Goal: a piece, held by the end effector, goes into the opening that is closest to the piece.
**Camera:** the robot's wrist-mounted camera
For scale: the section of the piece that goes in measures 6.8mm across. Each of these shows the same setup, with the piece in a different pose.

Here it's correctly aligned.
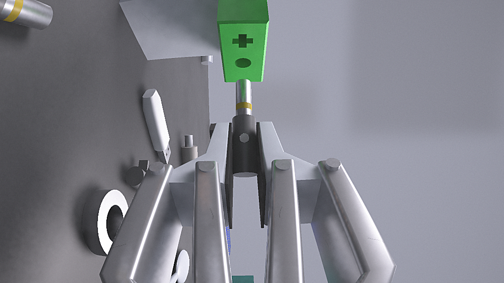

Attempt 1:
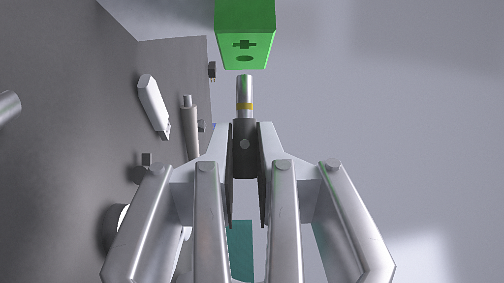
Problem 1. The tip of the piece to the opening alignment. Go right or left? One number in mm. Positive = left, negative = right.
0

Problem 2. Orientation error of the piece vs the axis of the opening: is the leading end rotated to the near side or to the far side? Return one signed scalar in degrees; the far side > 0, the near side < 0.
1

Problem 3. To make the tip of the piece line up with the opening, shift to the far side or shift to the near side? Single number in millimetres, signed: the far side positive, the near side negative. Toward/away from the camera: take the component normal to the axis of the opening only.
0

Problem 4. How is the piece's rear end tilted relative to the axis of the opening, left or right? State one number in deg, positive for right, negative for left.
-1
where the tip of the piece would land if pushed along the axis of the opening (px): (244, 58)
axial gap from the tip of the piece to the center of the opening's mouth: 8 mm

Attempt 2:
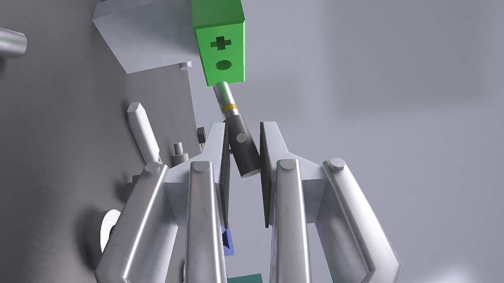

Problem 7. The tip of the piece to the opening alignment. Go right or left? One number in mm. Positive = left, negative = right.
-3

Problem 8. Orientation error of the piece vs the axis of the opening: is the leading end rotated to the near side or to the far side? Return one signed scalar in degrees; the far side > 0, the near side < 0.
-1

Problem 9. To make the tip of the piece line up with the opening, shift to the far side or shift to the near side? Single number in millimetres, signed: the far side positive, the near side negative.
0

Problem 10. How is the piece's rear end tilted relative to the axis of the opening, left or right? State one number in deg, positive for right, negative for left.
11
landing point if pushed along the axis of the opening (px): (217, 66)
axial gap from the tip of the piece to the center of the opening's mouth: 11 mm

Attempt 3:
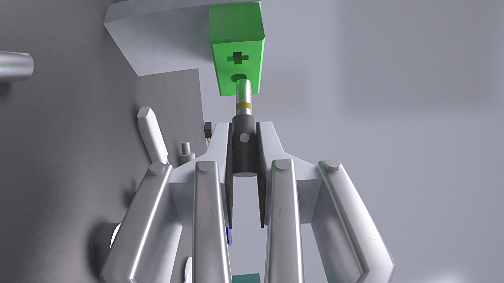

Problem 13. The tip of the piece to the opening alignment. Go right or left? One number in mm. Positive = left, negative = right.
2

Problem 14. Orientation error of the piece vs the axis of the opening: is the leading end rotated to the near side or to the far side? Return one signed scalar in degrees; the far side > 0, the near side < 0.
3

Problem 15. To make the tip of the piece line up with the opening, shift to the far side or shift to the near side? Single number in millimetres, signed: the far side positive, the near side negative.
0

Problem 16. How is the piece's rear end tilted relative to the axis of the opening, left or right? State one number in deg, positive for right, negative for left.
-4
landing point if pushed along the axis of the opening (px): (242, 77)
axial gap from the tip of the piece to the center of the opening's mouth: 3 mm
